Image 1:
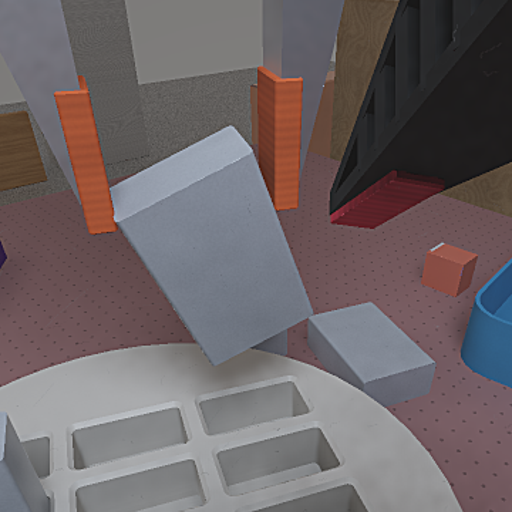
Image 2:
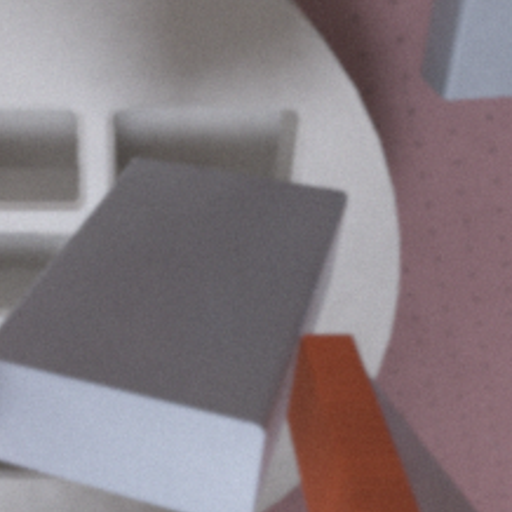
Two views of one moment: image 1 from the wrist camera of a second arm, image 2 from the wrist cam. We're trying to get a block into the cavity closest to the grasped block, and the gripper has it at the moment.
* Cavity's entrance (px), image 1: x=253, y=403
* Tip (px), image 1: x=254, y=323
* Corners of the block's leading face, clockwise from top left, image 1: x=198, y=332, x=293, y=282, x=315, y=314, x=212, y=367
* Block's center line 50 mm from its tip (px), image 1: x=203, y=224
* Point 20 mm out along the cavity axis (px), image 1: x=252, y=370
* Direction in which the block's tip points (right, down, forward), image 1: [0.30, 0.58, 0.76]
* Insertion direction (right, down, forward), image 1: [0.00, 0.76, 0.65]
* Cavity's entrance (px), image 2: x=204, y=160
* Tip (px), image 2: x=231, y=223
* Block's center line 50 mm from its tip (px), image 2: x=154, y=365
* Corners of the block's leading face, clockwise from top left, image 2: x=131, y=156, x=349, y=191, x=329, y=289, x=132, y=251
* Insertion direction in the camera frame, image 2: [0.01, -0.63, 0.77]
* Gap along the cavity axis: 42.3 mm
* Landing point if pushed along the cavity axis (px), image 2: x=215, y=151
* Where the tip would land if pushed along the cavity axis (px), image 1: x=257, y=399
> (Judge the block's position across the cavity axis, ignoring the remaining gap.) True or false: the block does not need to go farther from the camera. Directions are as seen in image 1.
True
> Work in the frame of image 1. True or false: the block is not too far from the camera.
False
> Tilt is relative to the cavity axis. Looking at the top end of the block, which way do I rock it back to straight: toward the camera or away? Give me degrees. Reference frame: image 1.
Away from the camera, 10.8°
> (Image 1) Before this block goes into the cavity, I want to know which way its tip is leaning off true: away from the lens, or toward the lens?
Away from the lens
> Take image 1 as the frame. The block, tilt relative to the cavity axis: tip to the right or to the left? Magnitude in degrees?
Right, 18.5°
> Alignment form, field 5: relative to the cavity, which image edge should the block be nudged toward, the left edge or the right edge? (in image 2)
Left edge
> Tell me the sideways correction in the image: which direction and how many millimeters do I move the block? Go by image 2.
Left, 3.2 mm
